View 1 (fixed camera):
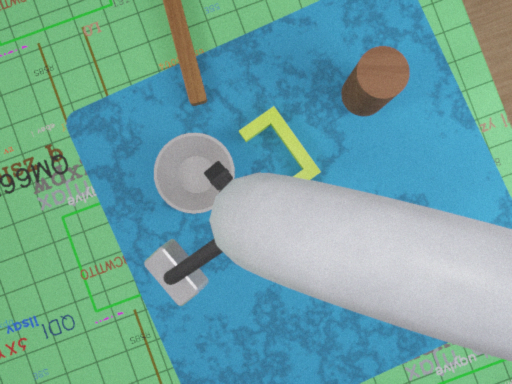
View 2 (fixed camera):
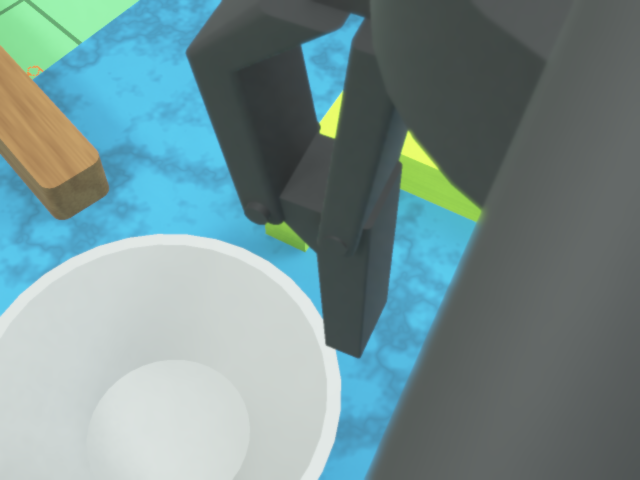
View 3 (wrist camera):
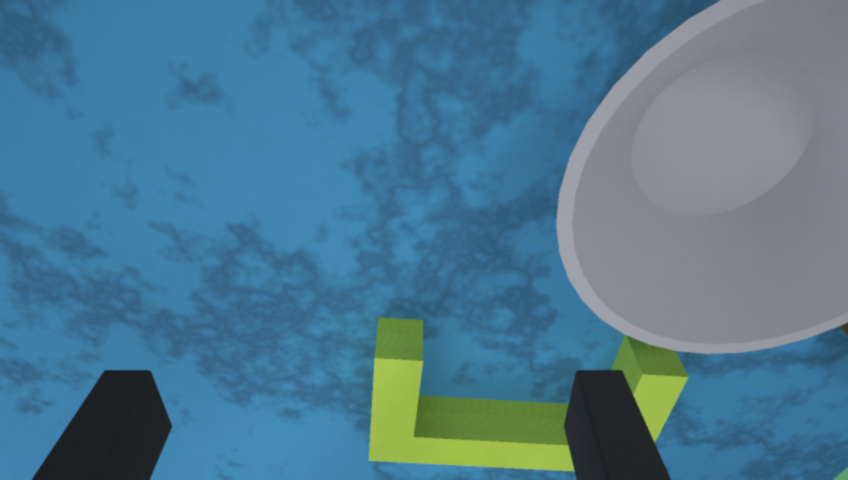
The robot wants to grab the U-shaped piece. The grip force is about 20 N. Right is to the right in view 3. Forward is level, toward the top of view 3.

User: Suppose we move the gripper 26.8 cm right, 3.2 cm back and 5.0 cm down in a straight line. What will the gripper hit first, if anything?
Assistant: Nothing
